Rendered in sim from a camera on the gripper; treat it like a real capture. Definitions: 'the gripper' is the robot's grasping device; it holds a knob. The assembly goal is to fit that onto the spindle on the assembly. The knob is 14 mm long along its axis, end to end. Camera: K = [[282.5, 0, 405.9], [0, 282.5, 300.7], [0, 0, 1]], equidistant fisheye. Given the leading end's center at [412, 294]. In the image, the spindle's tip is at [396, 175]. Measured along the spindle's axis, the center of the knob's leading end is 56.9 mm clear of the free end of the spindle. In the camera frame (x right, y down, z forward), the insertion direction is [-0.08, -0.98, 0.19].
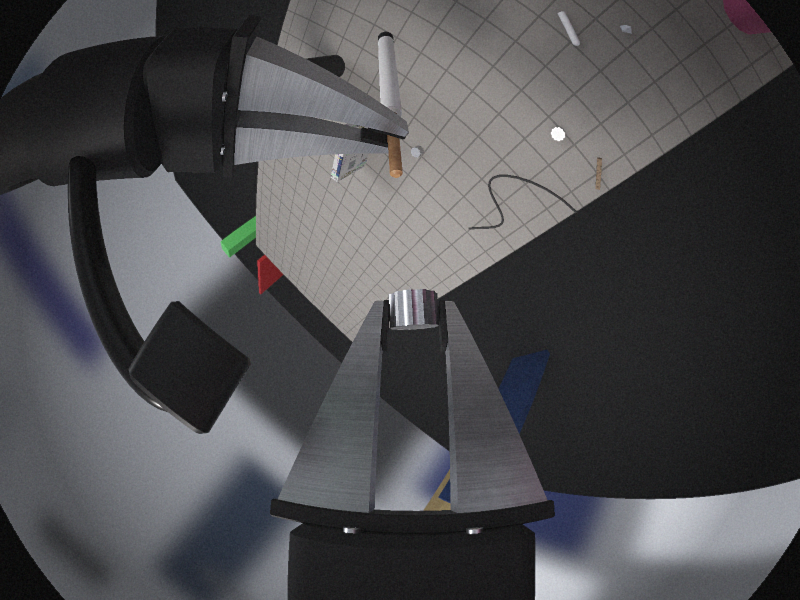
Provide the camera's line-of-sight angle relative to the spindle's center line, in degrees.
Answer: 54°
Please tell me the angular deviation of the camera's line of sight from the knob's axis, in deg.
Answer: 78°
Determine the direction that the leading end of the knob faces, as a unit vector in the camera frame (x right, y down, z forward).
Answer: [-0.05, -0.98, 0.19]
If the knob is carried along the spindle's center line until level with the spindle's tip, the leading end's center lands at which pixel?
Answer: [403, 185]
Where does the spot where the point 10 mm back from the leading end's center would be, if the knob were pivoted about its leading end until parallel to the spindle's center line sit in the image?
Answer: [414, 317]
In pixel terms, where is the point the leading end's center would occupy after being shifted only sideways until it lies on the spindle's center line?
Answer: [405, 290]
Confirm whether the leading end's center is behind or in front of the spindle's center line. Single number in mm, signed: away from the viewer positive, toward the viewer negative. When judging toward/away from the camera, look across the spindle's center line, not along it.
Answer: 9.3
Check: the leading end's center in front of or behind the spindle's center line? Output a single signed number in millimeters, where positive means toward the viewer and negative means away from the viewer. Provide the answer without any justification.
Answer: -9.3
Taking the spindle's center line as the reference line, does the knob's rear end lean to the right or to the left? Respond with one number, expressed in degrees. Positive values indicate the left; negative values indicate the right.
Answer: 1
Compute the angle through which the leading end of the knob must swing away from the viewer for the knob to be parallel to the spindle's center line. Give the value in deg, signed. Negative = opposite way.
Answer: 0
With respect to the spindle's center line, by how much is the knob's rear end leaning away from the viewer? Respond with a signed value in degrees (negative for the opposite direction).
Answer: 0
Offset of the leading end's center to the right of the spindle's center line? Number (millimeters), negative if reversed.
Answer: 2.9
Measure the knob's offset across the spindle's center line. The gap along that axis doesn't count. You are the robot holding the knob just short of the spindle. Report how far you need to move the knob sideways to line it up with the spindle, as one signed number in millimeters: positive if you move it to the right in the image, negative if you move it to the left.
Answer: -2.9 mm
